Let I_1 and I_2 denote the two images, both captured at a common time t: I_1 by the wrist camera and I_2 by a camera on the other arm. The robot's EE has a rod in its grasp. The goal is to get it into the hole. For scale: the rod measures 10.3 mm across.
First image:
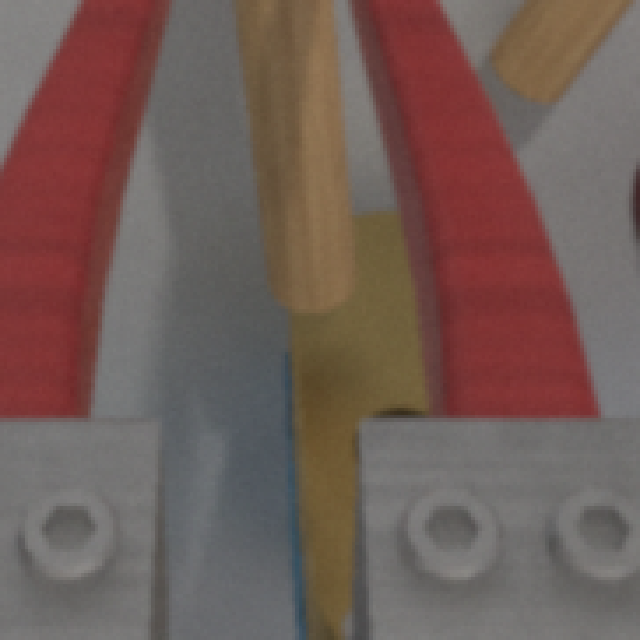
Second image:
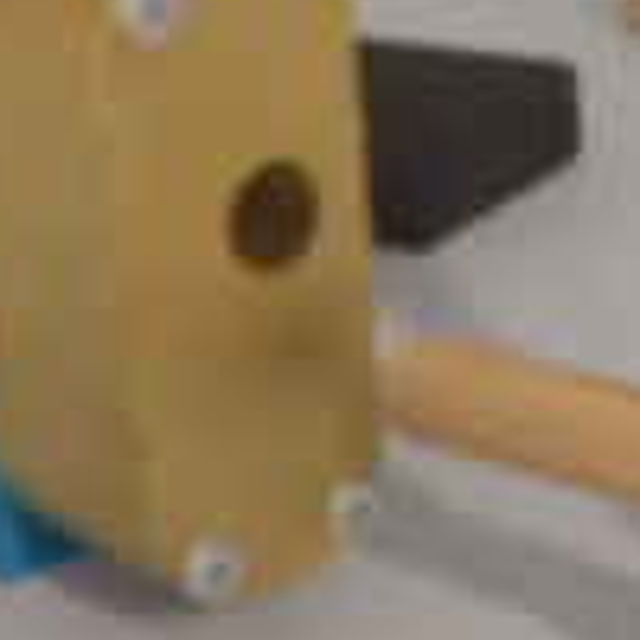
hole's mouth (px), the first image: (402, 447)
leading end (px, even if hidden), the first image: (312, 283)
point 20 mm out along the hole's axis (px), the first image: (403, 315)
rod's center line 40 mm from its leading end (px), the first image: (285, 20)
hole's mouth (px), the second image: (273, 217)
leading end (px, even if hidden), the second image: (412, 385)
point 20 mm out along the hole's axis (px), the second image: (413, 269)
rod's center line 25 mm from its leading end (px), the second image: (606, 438)
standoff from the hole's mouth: 8 mm
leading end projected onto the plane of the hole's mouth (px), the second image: (359, 363)
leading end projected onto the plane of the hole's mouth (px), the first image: (314, 332)
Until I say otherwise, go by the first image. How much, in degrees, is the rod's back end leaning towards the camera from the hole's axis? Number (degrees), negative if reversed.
4
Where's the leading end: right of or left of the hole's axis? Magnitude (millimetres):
left, 10 mm
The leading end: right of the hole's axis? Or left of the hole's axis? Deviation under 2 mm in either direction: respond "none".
left
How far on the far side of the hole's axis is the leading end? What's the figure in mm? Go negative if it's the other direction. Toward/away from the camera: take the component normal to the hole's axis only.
17
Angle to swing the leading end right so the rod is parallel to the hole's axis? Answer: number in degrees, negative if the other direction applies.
-3
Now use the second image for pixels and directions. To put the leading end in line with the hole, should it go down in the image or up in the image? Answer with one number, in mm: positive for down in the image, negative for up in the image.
-10
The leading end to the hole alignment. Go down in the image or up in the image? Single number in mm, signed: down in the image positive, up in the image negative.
-10
